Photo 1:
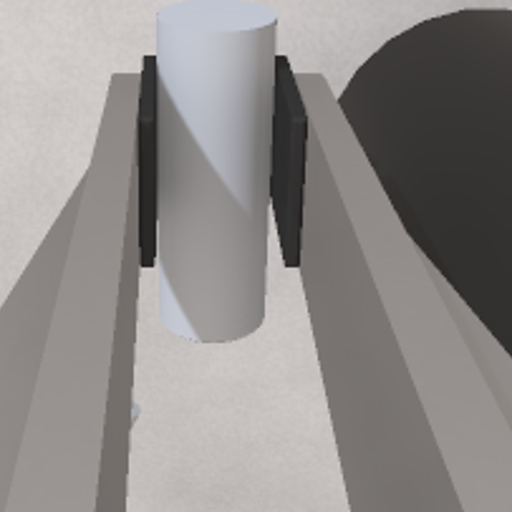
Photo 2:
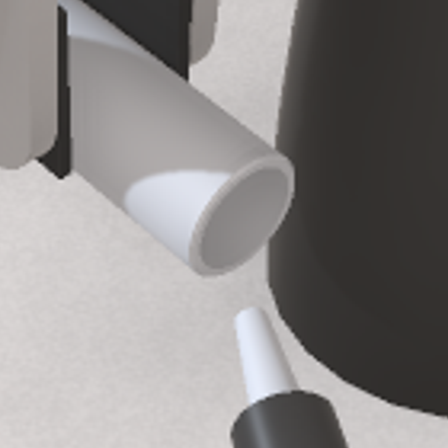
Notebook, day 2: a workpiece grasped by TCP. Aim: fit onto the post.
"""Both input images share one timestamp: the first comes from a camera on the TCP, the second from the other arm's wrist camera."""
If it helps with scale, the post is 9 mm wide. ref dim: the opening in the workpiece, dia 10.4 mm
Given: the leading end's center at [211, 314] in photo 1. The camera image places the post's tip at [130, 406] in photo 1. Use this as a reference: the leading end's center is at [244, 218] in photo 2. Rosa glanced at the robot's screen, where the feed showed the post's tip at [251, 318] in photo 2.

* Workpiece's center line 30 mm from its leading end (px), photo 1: [215, 72]
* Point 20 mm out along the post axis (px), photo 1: [219, 279]
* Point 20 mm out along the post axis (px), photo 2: [200, 148]
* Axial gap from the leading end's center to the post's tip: 14 mm
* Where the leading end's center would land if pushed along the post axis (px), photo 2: [282, 341]
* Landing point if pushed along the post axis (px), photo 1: [151, 399]
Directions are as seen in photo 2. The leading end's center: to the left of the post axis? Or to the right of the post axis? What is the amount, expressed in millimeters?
Right, 2 mm
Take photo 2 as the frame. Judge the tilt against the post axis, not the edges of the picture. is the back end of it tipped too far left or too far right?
left
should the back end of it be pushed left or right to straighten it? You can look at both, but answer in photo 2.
right
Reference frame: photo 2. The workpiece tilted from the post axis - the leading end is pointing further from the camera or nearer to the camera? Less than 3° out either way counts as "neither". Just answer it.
Further
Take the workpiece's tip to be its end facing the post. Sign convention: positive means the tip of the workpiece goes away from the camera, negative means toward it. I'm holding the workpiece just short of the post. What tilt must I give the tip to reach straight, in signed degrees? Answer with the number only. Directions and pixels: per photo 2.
-9
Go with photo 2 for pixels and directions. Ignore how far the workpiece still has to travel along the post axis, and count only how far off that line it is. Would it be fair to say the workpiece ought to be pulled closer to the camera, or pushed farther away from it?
pulled
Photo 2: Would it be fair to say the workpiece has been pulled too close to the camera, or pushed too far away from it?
pushed
